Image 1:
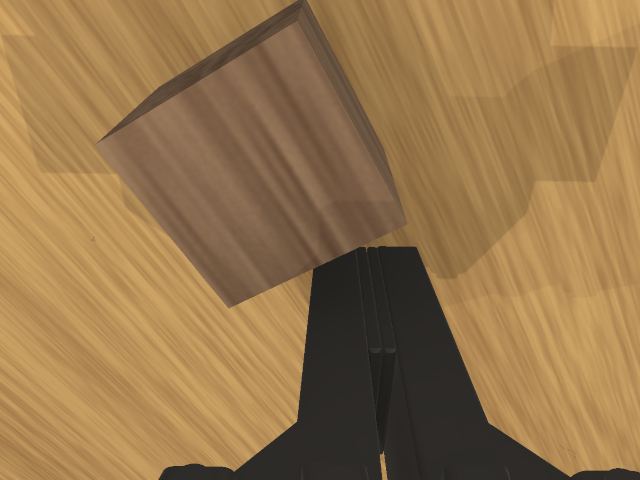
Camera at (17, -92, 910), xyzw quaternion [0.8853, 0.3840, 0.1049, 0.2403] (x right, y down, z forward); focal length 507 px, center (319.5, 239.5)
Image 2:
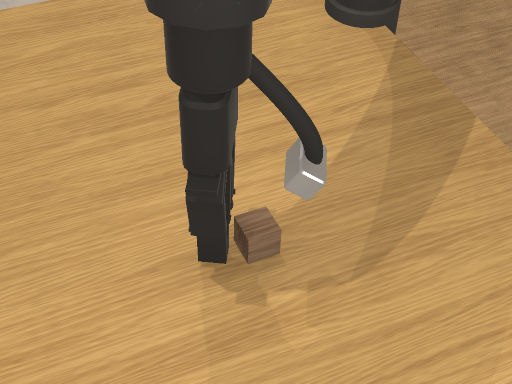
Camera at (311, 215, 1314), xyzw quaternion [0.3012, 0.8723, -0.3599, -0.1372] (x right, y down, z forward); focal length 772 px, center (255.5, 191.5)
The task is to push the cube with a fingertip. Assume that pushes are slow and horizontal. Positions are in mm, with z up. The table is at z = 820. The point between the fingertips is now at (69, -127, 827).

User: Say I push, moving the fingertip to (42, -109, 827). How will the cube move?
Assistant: It slides, and turns counterclockwise by about 25° (seen from above).

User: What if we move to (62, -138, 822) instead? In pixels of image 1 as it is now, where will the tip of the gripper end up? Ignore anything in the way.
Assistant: (301, 290)
